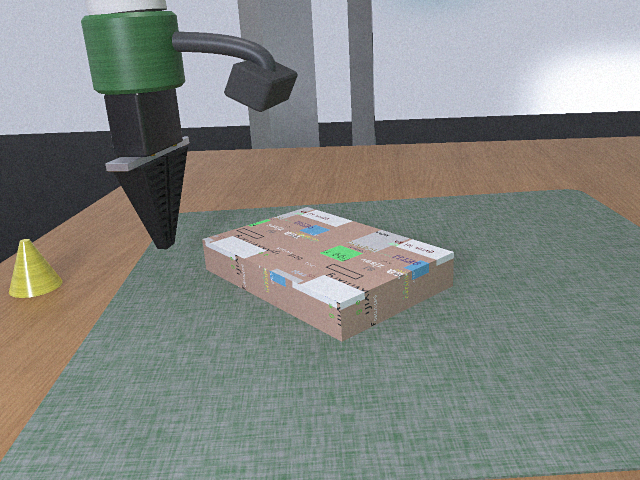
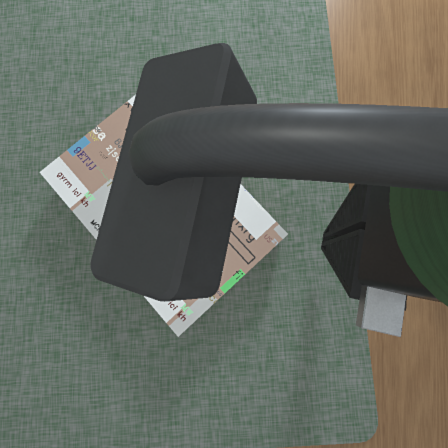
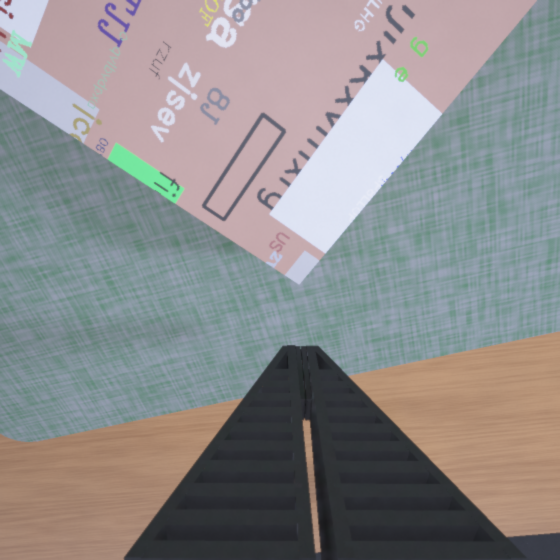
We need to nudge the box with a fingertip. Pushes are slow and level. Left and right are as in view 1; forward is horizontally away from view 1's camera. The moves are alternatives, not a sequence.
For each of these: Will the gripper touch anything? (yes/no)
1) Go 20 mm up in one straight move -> no
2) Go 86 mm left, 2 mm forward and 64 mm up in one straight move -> no
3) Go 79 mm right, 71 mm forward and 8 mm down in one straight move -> no
